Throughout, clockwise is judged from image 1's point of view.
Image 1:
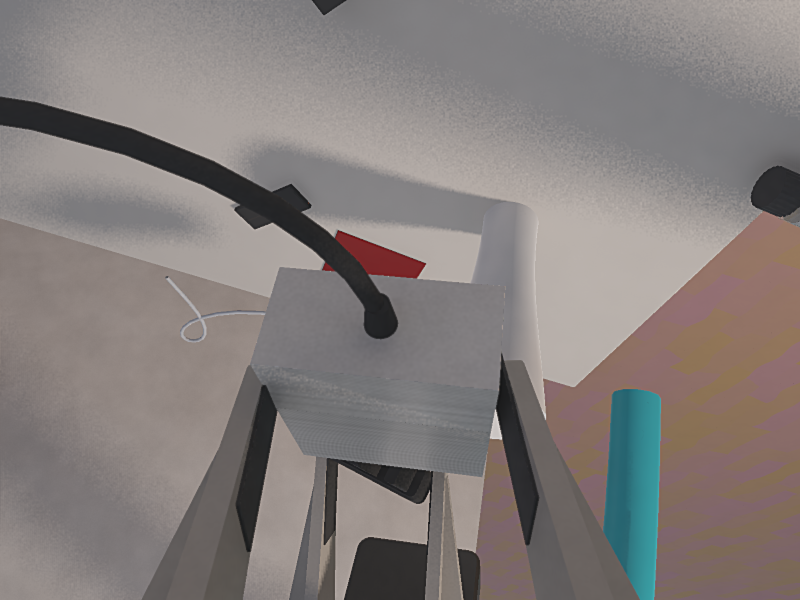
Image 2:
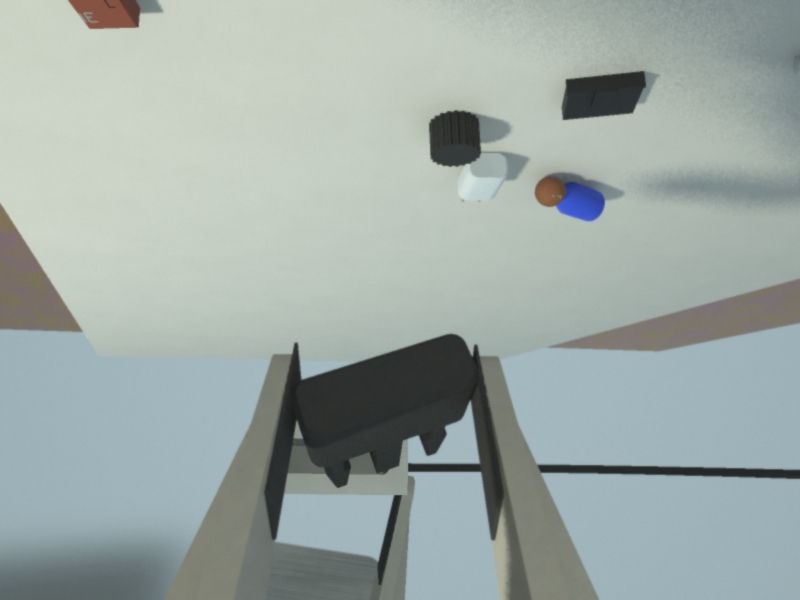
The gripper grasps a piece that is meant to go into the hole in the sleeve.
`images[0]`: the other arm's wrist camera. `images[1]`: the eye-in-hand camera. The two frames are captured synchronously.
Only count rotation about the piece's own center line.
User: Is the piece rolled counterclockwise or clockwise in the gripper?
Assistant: Clockwise
